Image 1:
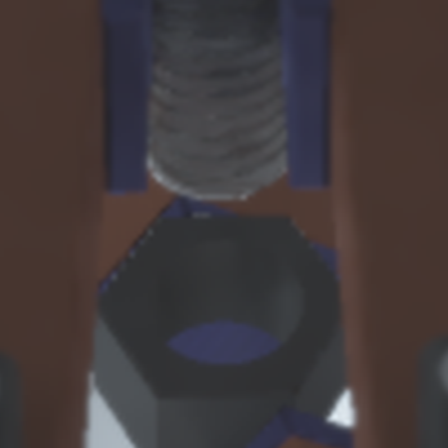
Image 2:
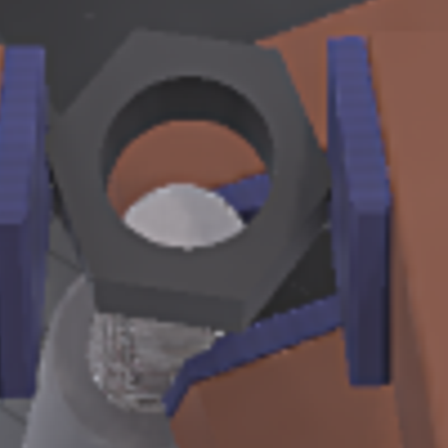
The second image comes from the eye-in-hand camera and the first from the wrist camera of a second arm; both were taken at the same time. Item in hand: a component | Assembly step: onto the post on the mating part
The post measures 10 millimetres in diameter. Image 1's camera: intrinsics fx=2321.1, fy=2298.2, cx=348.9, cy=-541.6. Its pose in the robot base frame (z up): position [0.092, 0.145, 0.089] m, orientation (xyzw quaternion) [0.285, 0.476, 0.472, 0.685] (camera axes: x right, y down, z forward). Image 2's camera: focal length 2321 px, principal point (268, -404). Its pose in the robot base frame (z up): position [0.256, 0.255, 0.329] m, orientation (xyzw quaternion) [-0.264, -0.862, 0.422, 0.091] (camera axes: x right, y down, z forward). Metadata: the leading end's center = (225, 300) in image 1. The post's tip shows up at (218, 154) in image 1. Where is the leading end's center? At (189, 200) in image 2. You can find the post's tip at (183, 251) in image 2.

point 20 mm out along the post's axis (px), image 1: (220, 383)
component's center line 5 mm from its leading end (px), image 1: (224, 349)
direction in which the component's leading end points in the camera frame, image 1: [0.04, -0.88, -0.48]
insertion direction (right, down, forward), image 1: [0.01, -0.93, -0.38]
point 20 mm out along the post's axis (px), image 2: (216, 157)
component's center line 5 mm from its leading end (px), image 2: (188, 177)
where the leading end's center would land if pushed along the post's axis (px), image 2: (168, 262)
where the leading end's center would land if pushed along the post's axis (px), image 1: (224, 142)
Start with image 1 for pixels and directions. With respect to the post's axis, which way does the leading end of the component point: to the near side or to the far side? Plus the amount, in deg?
near side, 7°
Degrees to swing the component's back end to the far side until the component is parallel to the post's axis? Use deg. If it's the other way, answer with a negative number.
-7
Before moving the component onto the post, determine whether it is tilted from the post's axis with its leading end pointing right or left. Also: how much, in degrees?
right, 1°
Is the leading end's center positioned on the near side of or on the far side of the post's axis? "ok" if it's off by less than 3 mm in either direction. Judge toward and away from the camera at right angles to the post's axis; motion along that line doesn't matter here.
ok
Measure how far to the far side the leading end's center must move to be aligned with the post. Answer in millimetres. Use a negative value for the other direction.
-1.3
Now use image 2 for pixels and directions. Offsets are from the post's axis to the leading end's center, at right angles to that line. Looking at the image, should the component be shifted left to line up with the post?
No
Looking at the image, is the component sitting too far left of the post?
Yes
